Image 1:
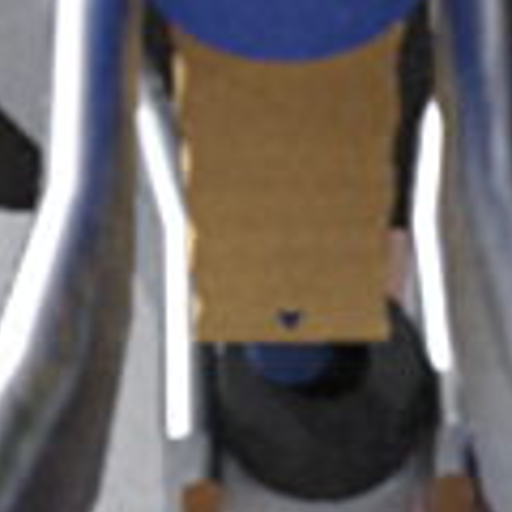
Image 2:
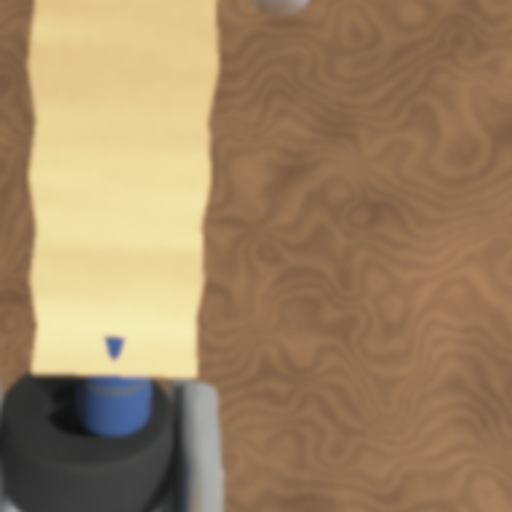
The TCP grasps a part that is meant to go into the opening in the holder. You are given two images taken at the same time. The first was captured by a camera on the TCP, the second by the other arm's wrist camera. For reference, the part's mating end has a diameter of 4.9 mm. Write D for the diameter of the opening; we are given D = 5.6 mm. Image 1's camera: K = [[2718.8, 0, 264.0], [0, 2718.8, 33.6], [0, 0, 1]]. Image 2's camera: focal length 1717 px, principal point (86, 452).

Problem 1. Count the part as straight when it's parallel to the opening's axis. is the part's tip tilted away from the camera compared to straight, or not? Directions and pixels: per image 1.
yes

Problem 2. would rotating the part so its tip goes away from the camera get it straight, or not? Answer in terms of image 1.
no

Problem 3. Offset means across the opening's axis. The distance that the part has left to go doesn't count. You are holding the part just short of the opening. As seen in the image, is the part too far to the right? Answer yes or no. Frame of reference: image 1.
No

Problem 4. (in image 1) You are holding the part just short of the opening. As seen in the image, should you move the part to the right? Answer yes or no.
Yes
